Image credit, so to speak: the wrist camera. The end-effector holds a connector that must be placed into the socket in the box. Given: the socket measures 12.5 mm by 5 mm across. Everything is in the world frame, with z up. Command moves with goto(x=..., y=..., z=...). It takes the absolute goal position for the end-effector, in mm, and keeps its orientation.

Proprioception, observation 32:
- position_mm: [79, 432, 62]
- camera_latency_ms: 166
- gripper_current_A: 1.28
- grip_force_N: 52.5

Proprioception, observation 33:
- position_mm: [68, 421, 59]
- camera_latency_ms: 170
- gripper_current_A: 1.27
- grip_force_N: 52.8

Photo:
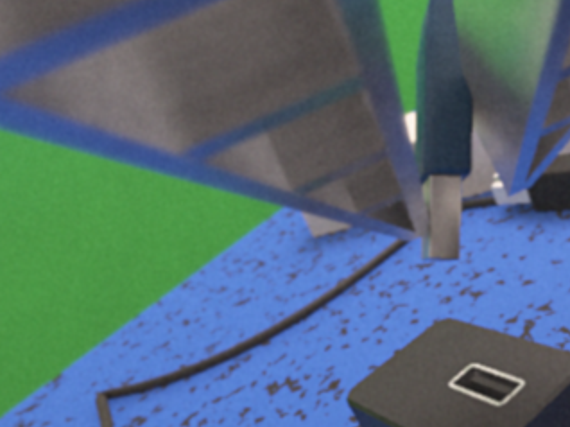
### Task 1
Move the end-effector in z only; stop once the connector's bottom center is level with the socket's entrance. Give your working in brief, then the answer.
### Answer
Now at [68, 421, 59]
Move by [0, 0, -22]
x: 68 + 0 = 68
y: 421 + 0 = 421
z: 59 - 22 = 37
Answer: goto(x=68, y=421, z=37)
